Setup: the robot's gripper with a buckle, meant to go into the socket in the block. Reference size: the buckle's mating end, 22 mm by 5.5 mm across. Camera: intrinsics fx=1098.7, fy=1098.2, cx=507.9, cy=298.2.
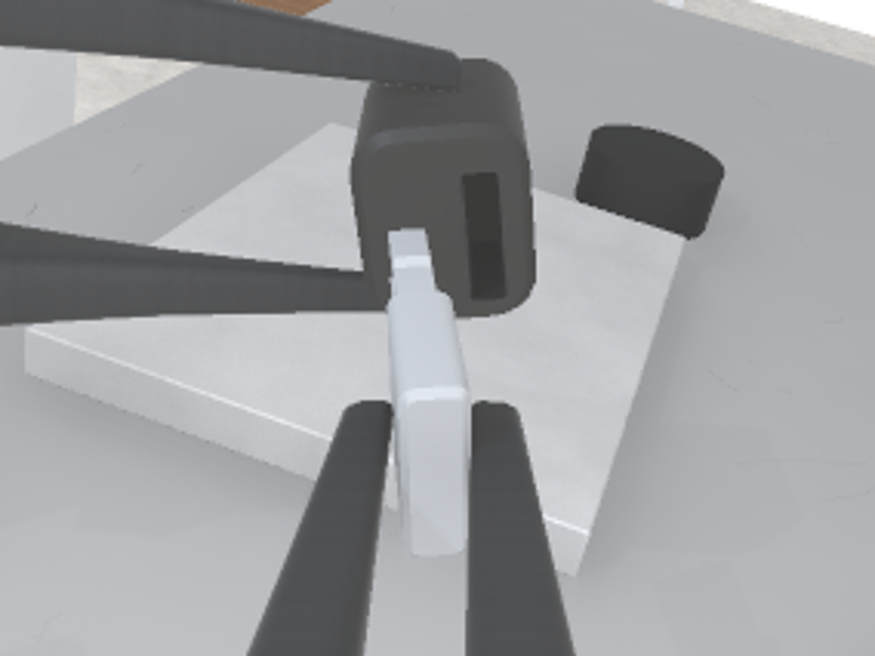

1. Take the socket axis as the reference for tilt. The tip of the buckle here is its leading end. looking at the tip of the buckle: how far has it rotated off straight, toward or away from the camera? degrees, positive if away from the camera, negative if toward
-2.3°

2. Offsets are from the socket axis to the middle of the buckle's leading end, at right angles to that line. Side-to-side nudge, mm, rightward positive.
11.7 mm

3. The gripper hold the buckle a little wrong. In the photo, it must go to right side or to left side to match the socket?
Right side

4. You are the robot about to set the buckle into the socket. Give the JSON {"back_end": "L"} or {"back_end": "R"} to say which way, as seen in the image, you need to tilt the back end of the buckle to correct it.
{"back_end": "L"}

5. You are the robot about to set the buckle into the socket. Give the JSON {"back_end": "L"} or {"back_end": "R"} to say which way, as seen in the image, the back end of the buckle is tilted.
{"back_end": "R"}

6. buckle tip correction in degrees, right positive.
6.2

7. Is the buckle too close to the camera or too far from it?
Too far

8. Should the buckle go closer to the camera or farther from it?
Closer

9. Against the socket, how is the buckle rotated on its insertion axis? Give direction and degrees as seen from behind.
Clockwise 4.7°

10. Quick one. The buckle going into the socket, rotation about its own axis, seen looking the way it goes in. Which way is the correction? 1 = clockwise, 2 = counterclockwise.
2

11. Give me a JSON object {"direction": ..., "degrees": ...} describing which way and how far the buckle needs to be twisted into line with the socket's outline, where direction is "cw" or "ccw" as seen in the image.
{"direction": "ccw", "degrees": 4.7}
